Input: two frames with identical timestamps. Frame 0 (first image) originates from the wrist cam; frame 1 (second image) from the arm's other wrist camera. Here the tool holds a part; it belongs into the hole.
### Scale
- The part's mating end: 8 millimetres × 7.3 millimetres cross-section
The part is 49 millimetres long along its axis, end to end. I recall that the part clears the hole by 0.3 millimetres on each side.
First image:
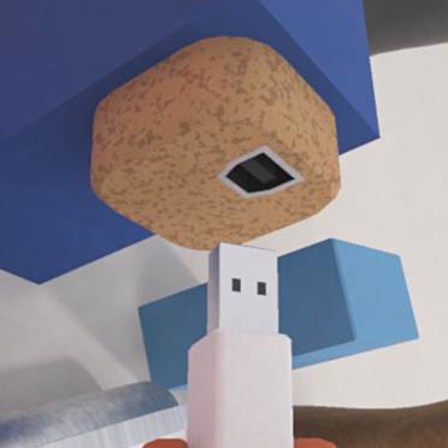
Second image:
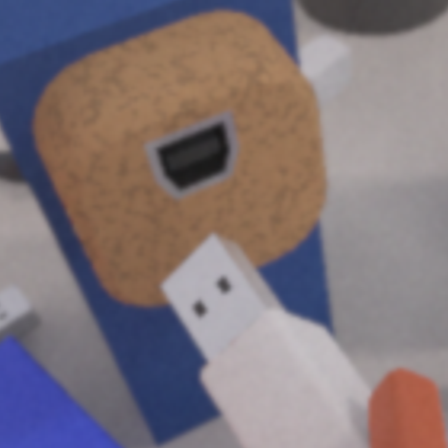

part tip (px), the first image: x=238, y=255
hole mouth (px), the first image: x=257, y=175
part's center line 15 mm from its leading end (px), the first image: x=238, y=364
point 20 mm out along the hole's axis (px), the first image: x=263, y=297
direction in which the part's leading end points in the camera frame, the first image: [0.00, -0.96, 0.27]
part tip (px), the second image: x=206, y=266
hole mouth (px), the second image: x=196, y=158
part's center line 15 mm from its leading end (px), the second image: x=277, y=371
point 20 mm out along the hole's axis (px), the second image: x=270, y=272
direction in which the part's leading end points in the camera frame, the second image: [-0.54, -0.70, 0.46]
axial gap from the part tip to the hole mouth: 16 mm
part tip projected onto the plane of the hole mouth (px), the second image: x=153, y=177
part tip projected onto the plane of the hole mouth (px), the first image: x=234, y=158
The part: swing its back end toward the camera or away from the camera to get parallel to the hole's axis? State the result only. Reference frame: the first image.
toward
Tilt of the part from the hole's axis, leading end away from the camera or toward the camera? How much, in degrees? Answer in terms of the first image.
6° toward
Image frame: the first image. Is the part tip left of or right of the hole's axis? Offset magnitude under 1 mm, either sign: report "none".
left
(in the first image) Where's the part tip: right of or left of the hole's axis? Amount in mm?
3 mm left
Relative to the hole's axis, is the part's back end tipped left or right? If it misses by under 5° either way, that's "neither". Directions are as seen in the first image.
neither
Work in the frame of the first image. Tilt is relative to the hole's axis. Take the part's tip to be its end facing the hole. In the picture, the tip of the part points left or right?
right
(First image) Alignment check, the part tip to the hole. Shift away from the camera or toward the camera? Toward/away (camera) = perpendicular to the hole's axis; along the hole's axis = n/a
away
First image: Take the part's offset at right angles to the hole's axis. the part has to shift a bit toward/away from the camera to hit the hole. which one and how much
away, 4 mm
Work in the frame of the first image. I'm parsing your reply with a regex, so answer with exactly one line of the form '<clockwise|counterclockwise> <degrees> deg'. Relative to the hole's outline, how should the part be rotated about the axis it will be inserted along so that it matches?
clockwise 31 deg
